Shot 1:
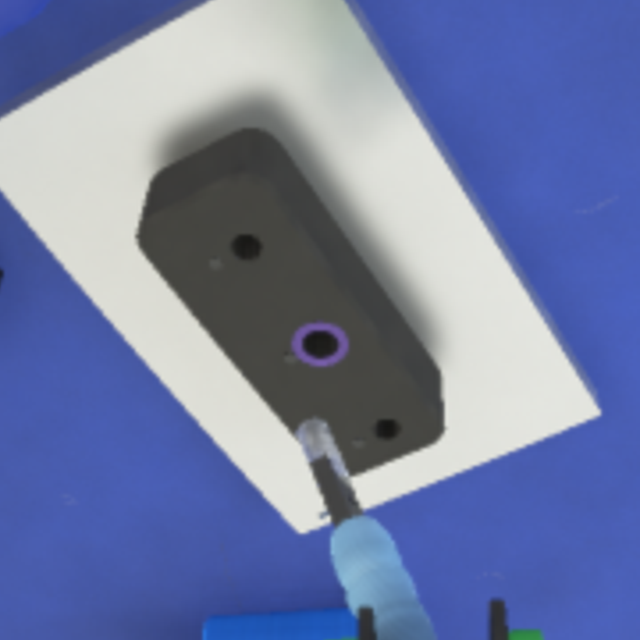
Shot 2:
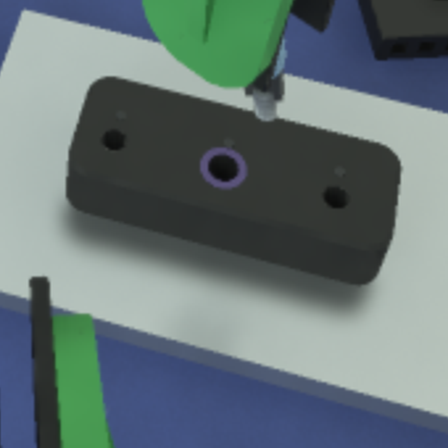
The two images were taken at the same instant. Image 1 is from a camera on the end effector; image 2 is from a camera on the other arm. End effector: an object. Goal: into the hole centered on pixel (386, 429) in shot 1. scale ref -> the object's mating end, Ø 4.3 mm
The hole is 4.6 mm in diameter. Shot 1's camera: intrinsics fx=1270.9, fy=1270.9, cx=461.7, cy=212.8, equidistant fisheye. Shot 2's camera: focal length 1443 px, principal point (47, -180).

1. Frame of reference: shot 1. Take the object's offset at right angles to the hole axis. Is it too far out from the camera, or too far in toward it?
Too far in toward the camera, 23.4 mm.
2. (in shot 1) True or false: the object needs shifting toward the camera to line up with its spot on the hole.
False
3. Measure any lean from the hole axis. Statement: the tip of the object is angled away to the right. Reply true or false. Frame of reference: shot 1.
false
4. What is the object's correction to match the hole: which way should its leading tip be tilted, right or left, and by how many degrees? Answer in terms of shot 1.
Right, 17.3 degrees
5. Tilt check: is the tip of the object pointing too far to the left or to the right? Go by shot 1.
left
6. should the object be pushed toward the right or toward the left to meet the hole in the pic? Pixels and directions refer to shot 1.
toward the right
